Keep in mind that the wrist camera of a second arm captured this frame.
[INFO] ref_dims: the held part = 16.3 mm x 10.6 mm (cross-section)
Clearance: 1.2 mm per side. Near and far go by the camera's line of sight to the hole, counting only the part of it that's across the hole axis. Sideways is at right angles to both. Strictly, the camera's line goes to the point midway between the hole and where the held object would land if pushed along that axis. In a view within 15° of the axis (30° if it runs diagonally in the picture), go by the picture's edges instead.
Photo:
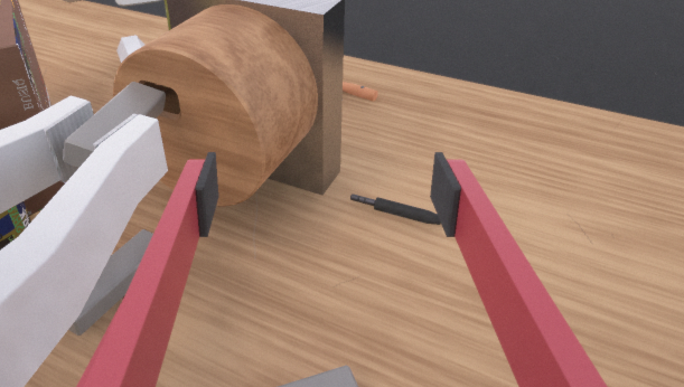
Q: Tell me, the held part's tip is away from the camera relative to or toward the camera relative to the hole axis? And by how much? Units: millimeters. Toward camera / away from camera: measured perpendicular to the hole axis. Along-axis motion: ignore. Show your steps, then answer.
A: Tip at (147, 96), hole at (159, 100)
Gap along the axis ≈ 2.7 mm
Pushed straight in, it lands at (151, 93)
Its miss has a component of 1.7 px away from the camera
Scale that way ≈ 1.44 px/mm
Offset = 1.7 / 1.44 = 1.2 mm
Answer: Away, 1.2 mm

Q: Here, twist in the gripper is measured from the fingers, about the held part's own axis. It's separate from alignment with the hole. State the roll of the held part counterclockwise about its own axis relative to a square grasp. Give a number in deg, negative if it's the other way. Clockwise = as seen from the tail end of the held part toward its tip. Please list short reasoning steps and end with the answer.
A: Across its tip, its midline runs from (132, 90) to (163, 101)
Square in the fingers, that would run from (132, 94) to (163, 97)
So it's rolled about 15° clockwise
Answer: -15

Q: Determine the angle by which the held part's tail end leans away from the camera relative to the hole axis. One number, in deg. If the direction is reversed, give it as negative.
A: -18

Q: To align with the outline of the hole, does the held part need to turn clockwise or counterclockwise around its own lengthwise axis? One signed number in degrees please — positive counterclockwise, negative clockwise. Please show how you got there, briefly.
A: Across its tip, its midline runs from (132, 90) to (163, 101)
Matched to the hole, that would run from (132, 94) to (163, 97)
So it's rolled about 16° clockwise
Answer: 16

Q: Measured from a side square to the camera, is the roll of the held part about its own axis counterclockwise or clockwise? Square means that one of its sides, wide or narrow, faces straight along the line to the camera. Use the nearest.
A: Counterclockwise
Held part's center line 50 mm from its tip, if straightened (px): (60, 157)
